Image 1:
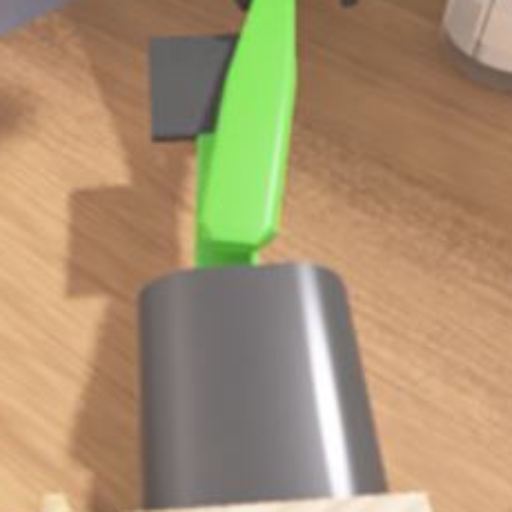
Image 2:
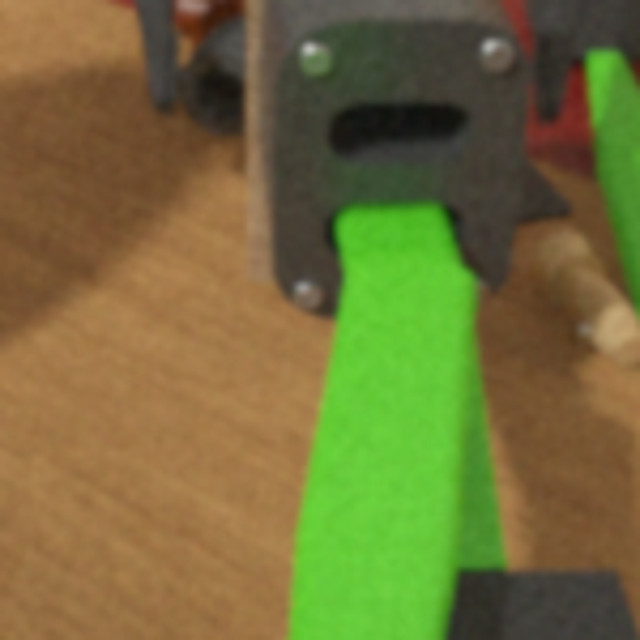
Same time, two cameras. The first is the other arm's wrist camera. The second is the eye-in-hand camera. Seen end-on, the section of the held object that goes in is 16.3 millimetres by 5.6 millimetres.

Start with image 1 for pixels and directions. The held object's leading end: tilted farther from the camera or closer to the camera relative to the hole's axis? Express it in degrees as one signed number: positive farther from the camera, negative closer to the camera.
-1
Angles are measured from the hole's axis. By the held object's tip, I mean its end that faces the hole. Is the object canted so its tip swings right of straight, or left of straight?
Left
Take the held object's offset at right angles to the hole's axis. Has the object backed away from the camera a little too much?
Yes
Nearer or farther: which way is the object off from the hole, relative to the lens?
Farther
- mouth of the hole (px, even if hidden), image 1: [240, 328]
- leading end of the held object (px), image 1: [233, 246]
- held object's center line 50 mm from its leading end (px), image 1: [259, 86]
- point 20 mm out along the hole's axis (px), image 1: [230, 242]
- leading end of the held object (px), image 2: [413, 262]
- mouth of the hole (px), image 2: [399, 133]
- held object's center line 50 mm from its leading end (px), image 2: [377, 538]
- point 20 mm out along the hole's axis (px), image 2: [420, 208]
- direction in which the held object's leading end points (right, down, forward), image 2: [0.21, -0.48, 0.85]
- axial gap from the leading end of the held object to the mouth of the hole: 23.9 mm
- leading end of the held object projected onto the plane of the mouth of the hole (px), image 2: [390, 168]
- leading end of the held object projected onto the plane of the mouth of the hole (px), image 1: [245, 345]
